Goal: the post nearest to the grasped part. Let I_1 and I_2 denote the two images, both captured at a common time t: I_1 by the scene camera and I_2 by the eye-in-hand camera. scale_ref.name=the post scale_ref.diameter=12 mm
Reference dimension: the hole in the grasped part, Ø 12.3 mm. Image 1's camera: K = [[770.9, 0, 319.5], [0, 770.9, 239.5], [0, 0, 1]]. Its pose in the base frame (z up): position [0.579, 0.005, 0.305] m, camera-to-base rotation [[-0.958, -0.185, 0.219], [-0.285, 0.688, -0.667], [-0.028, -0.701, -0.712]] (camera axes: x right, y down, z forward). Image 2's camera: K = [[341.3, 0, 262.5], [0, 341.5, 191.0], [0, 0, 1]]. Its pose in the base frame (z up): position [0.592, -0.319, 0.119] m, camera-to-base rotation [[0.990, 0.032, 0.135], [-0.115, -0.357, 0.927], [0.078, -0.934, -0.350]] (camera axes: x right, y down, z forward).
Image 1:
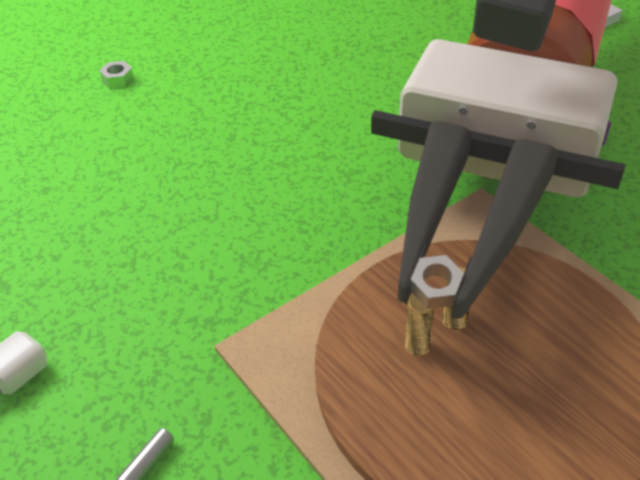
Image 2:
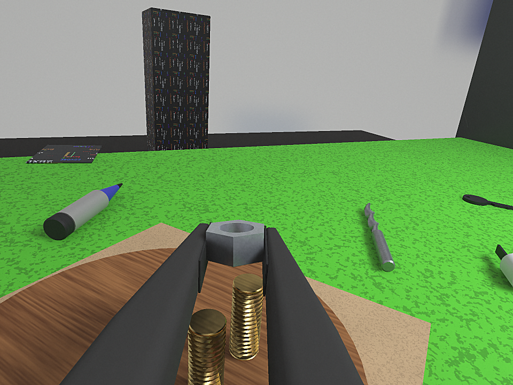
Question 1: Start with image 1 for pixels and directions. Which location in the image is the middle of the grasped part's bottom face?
x=435, y=288
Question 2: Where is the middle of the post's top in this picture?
x=421, y=302
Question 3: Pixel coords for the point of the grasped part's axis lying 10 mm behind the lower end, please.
x=437, y=276
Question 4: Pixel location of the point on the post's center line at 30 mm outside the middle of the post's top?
x=426, y=255
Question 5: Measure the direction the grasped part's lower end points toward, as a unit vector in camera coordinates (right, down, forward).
[0.05, 0.55, 0.84]
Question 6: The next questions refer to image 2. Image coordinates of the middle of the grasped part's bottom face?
x=236, y=255
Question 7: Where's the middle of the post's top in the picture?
x=248, y=282
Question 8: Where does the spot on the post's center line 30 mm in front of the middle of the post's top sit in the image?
x=254, y=206
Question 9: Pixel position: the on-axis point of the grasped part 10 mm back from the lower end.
x=236, y=228
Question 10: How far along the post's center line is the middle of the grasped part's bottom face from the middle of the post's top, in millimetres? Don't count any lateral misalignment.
11.1 mm
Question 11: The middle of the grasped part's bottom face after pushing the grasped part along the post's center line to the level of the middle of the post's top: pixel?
x=234, y=281
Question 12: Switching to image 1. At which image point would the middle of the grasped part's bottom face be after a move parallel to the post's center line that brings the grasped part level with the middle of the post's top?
x=433, y=304
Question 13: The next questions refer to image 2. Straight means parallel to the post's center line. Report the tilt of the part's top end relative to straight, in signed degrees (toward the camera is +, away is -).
-11°
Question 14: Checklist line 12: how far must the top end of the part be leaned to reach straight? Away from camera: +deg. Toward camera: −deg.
-11°
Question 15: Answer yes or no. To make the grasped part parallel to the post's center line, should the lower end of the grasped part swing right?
no
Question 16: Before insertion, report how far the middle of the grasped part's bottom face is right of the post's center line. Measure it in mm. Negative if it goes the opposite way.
-5.1
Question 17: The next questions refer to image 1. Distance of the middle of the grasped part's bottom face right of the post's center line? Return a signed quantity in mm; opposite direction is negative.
5.1
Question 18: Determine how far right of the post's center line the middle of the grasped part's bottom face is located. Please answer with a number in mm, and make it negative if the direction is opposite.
5.1
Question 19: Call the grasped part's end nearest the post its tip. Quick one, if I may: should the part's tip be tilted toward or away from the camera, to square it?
Toward
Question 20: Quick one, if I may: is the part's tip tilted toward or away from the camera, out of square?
Away
